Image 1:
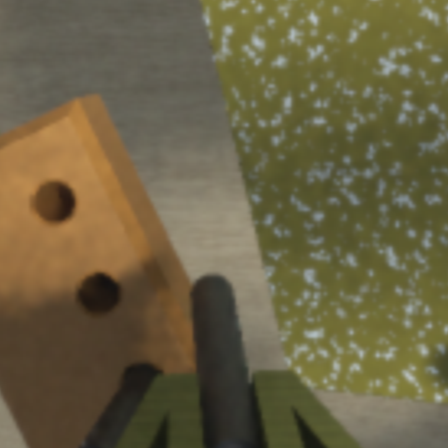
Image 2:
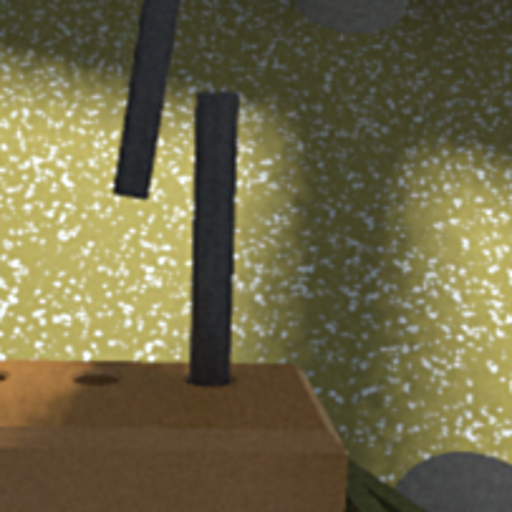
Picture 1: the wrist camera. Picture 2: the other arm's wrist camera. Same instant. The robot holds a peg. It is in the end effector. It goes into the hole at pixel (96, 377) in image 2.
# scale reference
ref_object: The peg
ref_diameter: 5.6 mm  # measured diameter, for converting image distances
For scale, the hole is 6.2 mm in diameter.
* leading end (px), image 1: (211, 293)
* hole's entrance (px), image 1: (98, 294)
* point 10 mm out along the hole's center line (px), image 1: (84, 308)
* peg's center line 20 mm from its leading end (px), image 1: (218, 344)
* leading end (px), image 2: (130, 197)
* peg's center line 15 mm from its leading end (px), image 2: (146, 97)
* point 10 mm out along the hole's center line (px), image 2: (96, 304)
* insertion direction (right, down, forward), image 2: [-0.01, 0.98, 0.20]
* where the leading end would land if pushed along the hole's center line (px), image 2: (128, 339)
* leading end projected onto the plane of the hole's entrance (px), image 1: (228, 264)
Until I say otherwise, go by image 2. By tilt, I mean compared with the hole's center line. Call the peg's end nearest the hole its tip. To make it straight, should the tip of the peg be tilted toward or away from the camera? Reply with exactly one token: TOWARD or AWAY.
AWAY
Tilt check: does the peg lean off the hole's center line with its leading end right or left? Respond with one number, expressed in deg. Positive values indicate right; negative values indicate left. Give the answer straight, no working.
-9
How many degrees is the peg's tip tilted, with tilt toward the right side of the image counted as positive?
-9°
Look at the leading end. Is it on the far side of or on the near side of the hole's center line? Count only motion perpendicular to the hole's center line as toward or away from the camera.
far side
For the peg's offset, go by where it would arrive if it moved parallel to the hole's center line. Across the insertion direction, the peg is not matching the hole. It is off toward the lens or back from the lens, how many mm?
Back from the lens, 19.3 mm.
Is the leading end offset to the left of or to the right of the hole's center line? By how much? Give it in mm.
4.6 mm right
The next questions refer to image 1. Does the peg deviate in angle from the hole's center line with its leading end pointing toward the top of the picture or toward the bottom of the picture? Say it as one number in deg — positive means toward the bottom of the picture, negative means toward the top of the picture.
-5
